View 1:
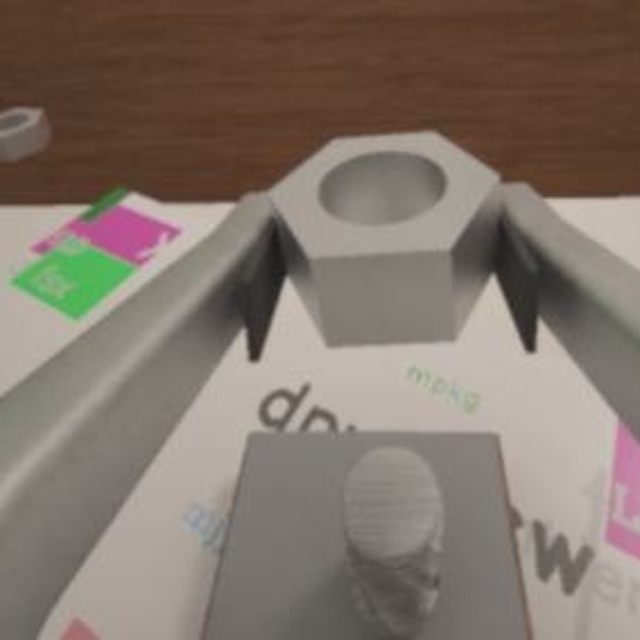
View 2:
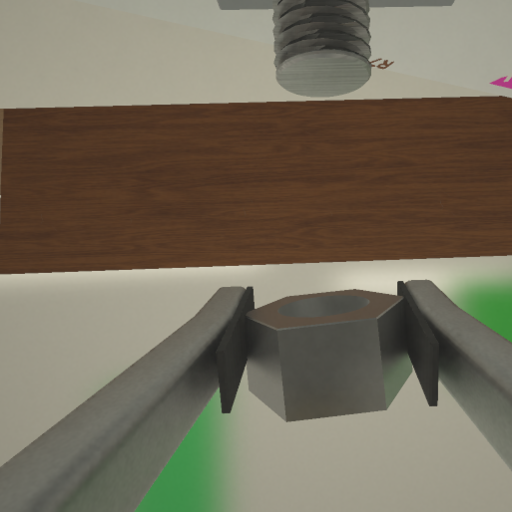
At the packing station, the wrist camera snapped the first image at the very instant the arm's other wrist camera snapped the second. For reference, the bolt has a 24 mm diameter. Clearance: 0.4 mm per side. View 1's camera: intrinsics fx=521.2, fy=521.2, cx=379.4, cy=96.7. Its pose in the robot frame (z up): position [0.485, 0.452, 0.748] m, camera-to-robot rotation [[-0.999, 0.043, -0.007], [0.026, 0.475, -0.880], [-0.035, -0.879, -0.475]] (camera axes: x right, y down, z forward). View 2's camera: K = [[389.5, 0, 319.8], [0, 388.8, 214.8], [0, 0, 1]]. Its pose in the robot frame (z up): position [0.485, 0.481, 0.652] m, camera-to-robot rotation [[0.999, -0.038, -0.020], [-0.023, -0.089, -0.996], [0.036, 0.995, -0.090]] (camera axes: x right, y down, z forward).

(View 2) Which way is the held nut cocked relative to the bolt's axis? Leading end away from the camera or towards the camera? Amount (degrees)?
4° towards
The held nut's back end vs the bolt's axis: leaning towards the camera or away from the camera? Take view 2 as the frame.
away
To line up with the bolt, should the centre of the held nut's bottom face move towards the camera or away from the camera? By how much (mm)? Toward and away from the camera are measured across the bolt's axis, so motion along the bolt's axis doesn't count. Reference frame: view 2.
16 mm towards
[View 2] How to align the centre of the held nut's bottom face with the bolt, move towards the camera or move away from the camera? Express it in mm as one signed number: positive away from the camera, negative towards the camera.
-16
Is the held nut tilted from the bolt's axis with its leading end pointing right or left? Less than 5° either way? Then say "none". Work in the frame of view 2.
none
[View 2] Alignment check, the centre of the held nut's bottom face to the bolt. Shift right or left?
right
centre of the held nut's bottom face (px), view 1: x=391, y=267
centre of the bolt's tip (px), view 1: x=391, y=496
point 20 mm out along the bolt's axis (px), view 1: x=388, y=447
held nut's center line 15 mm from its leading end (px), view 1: x=384, y=207
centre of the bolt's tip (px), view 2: x=323, y=79
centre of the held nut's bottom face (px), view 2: x=323, y=305
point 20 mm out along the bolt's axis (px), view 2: x=326, y=160
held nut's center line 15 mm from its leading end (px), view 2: x=329, y=360
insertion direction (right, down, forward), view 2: [-0.04, -1.00, 0.09]
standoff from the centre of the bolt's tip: 56 mm
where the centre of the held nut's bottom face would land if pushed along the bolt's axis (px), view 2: x=316, y=104
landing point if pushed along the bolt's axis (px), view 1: x=397, y=424
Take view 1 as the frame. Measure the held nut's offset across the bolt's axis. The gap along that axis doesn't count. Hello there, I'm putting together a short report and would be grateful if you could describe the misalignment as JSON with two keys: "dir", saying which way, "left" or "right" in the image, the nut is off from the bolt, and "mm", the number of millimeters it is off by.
{"dir": "right", "mm": 2}
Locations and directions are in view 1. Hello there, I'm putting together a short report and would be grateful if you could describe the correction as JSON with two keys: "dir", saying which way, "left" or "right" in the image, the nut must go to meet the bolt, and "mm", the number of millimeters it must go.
{"dir": "left", "mm": 2}
